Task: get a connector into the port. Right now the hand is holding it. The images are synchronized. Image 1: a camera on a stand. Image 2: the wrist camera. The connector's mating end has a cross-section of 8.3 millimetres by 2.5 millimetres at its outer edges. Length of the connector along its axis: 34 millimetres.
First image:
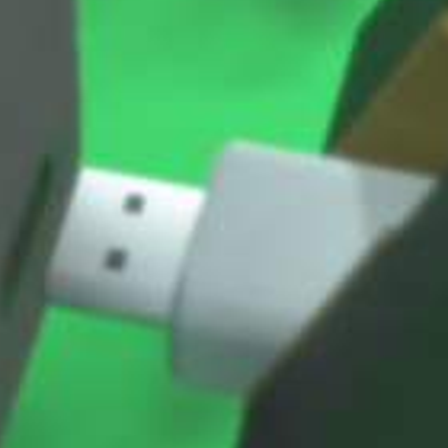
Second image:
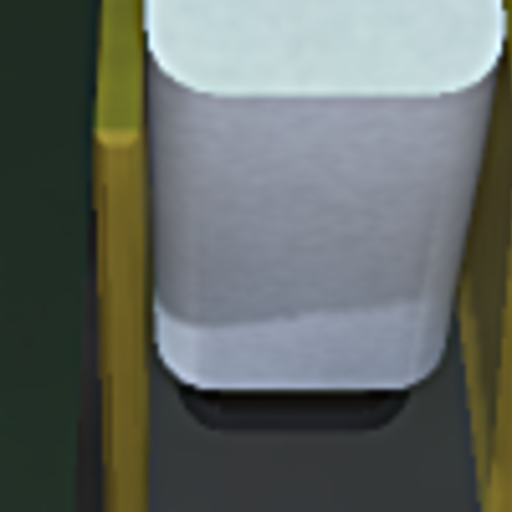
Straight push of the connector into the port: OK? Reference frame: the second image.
Yes. It's lined up and straight, so guide it straight in.
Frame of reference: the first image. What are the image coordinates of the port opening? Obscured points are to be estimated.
(27, 226)
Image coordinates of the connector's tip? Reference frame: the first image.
(61, 234)
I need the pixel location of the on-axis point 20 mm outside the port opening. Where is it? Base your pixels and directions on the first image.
(415, 302)
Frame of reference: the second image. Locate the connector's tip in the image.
(295, 364)
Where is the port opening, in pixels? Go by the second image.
(293, 381)
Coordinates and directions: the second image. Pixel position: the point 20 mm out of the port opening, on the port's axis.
(308, 192)
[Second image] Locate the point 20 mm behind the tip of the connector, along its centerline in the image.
(310, 171)
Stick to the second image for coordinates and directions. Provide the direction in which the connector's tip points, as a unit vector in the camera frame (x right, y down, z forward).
[0.00, 0.55, 0.84]
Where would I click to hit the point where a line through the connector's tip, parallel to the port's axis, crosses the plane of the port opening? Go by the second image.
(293, 379)
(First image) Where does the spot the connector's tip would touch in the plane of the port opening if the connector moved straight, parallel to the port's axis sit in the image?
(27, 227)
